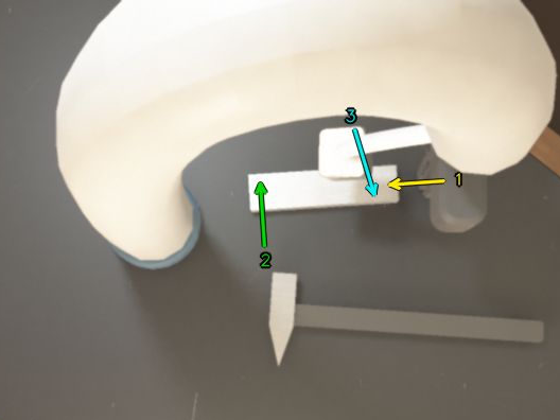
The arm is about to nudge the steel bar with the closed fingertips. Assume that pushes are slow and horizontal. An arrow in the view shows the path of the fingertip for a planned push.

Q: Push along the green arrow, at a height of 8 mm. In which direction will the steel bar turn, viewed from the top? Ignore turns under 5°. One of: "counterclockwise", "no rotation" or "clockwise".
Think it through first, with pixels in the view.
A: The push goes from (264, 246) to (260, 184).
In the view, it goes mostly up.
The center of mass is at (323, 188).
The push's line passes left of the center of mass.
Pushing up, left of the center of mass, turns it clockwise.
Answer: clockwise
